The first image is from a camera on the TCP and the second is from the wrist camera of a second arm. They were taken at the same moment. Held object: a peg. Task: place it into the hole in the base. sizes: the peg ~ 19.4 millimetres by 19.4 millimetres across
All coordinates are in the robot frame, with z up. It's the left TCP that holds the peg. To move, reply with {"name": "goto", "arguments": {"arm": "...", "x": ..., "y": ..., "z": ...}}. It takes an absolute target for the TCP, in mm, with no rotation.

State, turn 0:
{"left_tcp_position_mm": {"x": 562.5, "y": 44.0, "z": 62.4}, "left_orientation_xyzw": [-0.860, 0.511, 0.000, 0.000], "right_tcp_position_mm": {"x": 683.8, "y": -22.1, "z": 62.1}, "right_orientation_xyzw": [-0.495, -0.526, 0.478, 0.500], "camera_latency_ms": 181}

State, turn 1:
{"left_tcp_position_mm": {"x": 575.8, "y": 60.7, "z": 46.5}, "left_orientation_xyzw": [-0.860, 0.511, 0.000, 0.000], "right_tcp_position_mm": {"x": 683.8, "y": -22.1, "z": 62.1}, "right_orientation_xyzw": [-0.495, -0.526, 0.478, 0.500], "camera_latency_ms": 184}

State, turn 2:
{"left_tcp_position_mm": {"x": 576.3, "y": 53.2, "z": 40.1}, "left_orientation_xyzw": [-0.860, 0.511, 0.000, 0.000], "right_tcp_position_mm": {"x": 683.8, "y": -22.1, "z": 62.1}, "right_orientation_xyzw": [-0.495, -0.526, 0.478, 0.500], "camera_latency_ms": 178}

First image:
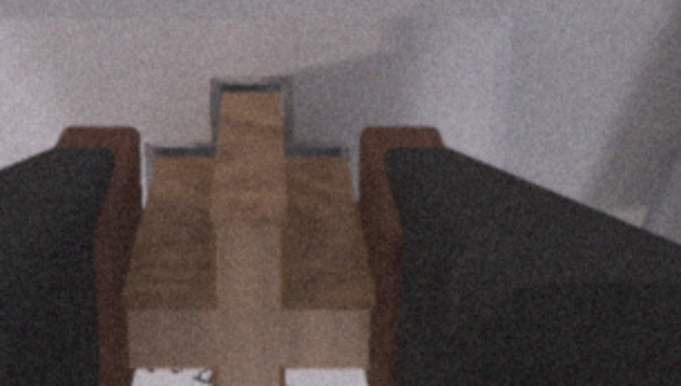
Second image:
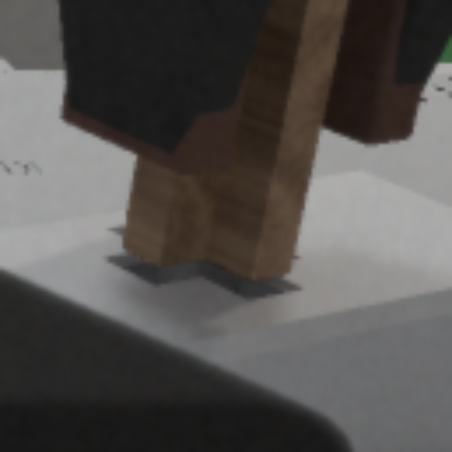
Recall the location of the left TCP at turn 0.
{"x": 562.5, "y": 44.0, "z": 62.4}
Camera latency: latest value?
178 ms
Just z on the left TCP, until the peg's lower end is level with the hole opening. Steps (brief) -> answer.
Now at {"x": 576.3, "y": 53.2, "z": 40.1}
Move by {"x": 0.0, "y": 0.0, "z": -1.1}
x: 576.3 + 0.0 = 576.3
y: 53.2 + 0.0 = 53.2
z: 40.1 - 1.1 = 39.0
Answer: {"name": "goto", "arguments": {"arm": "left", "x": 576.3, "y": 53.2, "z": 39.0}}
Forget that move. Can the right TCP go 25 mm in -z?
{"name": "goto", "arguments": {"arm": "right", "x": 683.8, "y": -22.1, "z": 37.1}}
